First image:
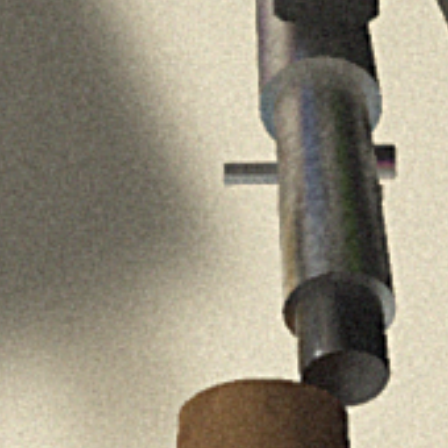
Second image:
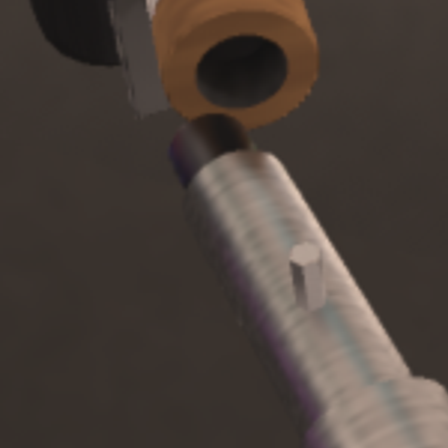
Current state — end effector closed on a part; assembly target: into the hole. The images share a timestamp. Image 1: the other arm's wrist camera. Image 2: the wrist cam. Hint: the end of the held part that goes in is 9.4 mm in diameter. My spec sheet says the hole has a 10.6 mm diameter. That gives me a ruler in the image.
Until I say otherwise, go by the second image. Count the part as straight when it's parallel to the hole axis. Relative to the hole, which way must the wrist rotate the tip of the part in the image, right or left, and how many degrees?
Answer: Right, 11 degrees
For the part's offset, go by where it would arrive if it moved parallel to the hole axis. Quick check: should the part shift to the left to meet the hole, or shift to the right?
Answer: It should shift to the right.
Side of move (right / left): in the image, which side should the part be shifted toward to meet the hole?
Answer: Right
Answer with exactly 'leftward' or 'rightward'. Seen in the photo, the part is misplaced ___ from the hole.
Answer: leftward
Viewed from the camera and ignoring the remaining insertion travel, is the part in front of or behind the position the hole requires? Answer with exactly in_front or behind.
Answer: behind
